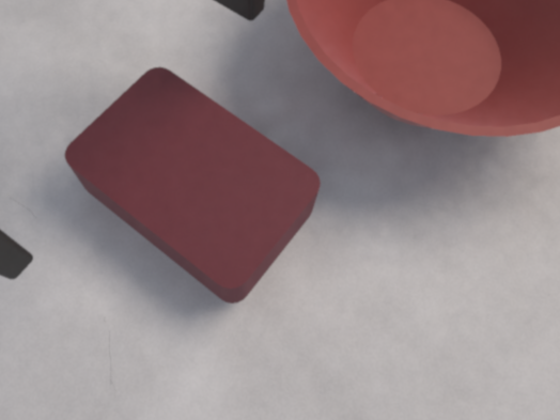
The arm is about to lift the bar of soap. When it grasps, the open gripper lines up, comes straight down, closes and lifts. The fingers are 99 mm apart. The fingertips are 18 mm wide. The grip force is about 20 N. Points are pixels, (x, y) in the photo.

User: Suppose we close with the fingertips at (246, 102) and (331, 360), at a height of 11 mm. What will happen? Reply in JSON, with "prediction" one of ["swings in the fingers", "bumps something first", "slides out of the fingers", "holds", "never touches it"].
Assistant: {"prediction": "slides out of the fingers"}
